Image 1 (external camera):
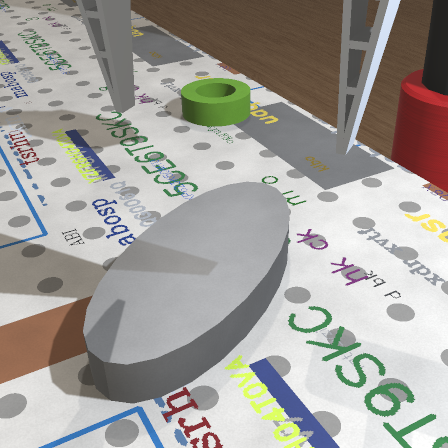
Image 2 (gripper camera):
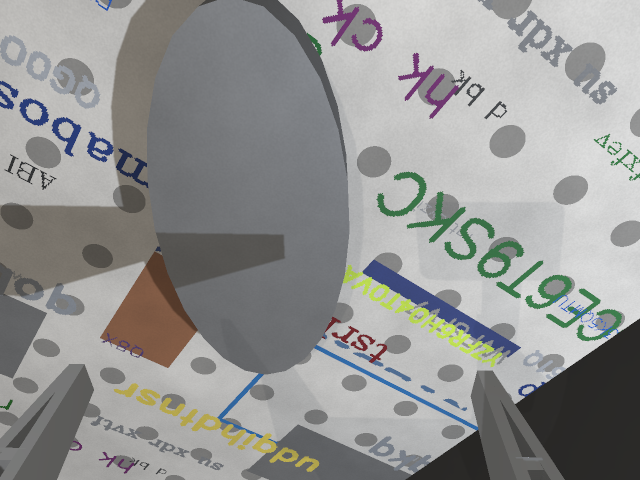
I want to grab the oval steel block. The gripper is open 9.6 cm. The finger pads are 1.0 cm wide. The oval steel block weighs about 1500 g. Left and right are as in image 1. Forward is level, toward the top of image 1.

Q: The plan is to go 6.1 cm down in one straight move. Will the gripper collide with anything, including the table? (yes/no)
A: no
